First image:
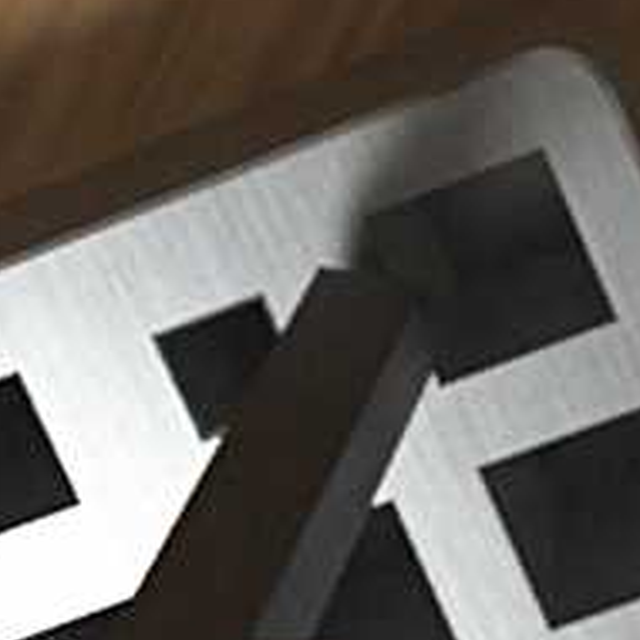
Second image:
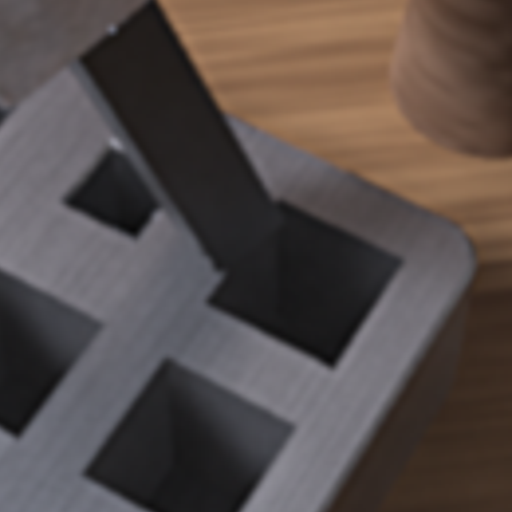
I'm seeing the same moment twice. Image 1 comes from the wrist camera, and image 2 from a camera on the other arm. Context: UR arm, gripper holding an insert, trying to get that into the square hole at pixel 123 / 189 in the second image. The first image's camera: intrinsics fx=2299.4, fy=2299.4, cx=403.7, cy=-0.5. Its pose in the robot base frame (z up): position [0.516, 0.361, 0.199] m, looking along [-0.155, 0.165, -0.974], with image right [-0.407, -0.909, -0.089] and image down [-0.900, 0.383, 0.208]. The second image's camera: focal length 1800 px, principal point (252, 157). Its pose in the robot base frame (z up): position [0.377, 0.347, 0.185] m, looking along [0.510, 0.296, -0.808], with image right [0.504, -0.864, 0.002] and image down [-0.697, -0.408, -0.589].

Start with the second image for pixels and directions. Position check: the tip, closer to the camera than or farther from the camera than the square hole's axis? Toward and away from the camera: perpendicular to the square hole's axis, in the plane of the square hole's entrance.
closer
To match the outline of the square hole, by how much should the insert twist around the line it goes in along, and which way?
Anticlockwise, 24°.
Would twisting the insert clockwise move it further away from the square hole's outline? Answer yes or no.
Yes
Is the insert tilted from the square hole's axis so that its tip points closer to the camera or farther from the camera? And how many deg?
closer, 2°
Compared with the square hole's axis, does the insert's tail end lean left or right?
left
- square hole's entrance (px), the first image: (232, 368)
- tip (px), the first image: (375, 320)
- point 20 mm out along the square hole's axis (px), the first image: (187, 469)
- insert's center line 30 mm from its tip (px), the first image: (246, 572)
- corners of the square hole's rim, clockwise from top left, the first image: (158, 338), (260, 298), (305, 398), (204, 436)
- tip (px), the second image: (229, 223)
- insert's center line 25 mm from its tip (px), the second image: (140, 80)
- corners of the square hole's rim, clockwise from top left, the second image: (111, 143), (181, 177), (135, 237), (64, 201)
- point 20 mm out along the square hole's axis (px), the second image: (112, 73)
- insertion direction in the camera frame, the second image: [0.00, 0.59, 0.81]
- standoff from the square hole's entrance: 3 mm
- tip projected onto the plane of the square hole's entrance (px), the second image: (229, 239)
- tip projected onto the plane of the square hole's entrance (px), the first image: (379, 307)
